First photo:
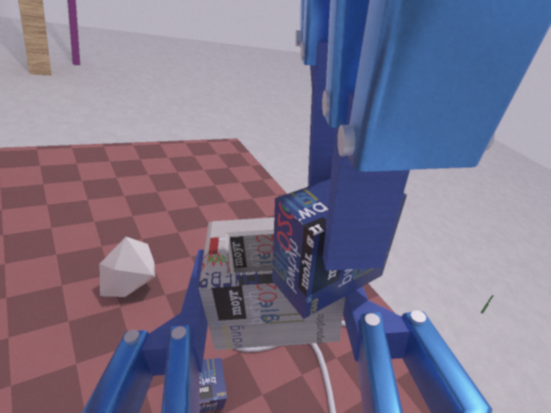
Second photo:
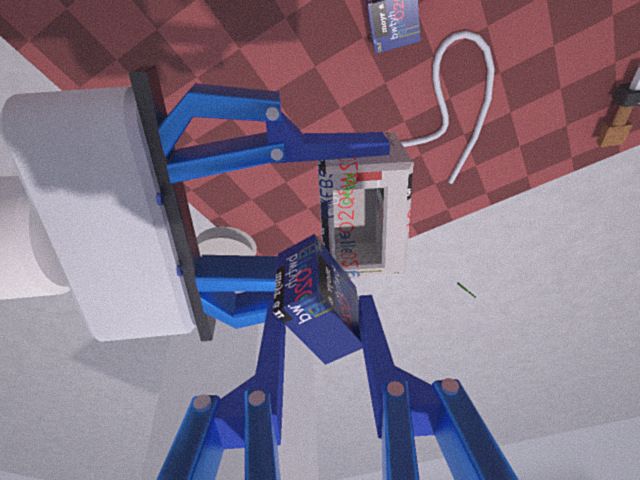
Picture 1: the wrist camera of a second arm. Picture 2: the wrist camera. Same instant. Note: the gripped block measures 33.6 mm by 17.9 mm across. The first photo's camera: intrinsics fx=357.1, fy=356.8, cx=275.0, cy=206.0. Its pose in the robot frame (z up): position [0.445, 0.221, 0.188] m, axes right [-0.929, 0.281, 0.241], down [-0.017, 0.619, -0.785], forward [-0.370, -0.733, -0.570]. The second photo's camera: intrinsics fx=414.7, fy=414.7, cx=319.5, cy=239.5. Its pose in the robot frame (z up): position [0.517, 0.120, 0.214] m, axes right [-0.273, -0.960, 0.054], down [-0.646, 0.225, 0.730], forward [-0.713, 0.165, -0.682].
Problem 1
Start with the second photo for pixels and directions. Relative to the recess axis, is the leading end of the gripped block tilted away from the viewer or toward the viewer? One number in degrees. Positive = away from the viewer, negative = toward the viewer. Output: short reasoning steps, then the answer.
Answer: If it were straight, the gripped block would be seen about 35° from end-on
It's seen about 39° from end-on
Its tail end leans 39 - 35 = 4° away from the viewer, so its leading end points toward the viewer
So: -4

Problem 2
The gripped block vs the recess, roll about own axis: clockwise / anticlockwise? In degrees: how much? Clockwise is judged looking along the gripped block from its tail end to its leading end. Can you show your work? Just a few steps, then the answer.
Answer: Across its leading end, its midline runs from (300, 279) to (336, 260)
Matched to the recess, that would run from (297, 271) to (339, 268)
So it's rolled about 30° anticlockwise
So: anticlockwise, 30°

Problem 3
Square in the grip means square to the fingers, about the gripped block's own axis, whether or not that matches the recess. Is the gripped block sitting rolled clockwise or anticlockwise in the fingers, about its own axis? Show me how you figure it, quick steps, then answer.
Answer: Across its leading end, its midline runs from (300, 279) to (336, 260)
Square in the fingers, that would run from (297, 271) to (339, 268)
So it's rolled about 30° anticlockwise
So: anticlockwise

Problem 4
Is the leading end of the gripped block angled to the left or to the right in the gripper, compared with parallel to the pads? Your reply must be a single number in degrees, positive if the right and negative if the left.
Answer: 0

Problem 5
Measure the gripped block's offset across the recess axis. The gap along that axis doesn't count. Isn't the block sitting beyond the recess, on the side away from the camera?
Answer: Yes

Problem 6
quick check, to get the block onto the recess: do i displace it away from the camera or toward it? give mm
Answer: toward the camera, 15.8 mm

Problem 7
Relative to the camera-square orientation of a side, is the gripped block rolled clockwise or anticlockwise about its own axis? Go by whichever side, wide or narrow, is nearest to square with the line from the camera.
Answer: anticlockwise
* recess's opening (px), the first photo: (274, 248)
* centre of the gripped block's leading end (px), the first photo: (327, 278)
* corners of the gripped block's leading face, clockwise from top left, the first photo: (271, 280), (347, 245), (382, 276), (303, 319)
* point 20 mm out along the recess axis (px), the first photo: (272, 207)
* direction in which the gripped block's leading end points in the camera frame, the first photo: [-0.03, 0.80, 0.60]
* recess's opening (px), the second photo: (358, 230)
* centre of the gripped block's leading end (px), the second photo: (318, 270)
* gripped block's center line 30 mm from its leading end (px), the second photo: (321, 321)
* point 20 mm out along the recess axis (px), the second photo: (365, 257)
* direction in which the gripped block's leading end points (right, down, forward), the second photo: [-0.04, -0.57, 0.82]
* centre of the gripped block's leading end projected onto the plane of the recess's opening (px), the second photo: (318, 268)
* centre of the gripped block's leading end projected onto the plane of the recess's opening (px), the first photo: (327, 281)

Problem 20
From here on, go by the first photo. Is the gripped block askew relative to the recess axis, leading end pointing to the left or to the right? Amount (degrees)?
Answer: left, 4°

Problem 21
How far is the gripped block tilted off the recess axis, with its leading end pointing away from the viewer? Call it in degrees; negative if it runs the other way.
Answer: -1
